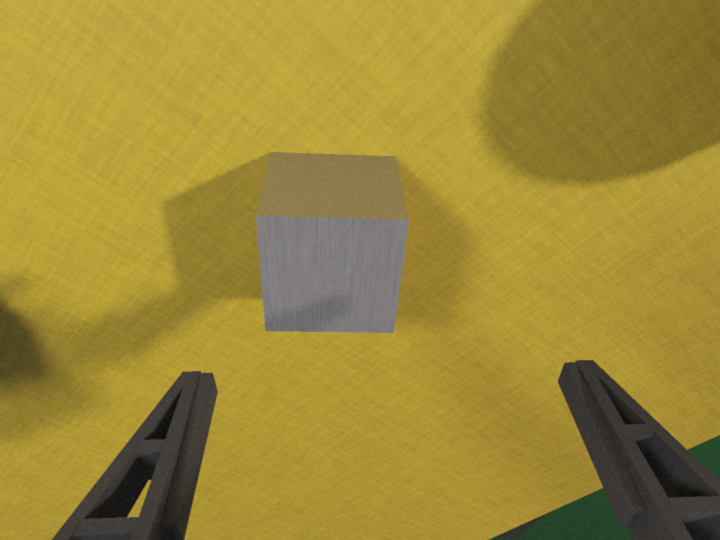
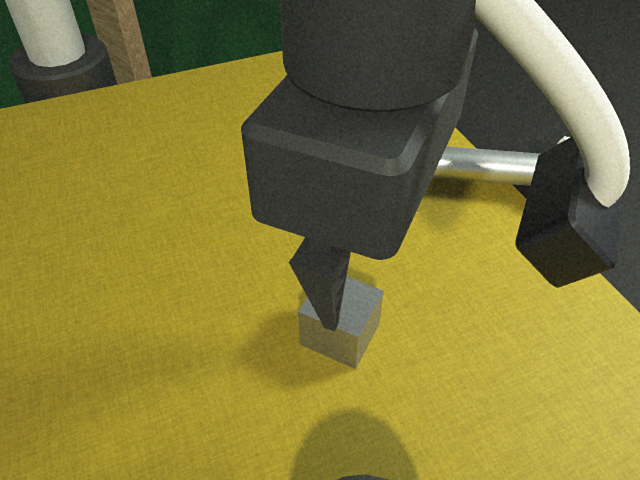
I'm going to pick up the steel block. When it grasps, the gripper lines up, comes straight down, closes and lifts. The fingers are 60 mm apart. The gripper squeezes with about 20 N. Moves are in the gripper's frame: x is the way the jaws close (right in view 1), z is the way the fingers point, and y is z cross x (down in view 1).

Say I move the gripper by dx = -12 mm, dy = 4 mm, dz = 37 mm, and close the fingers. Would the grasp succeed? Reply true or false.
false

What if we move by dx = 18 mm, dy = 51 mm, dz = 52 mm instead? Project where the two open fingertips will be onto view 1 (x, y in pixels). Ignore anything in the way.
[332, 354] and [520, 349]

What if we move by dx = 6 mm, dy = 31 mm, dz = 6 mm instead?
[275, 452] and [545, 444]
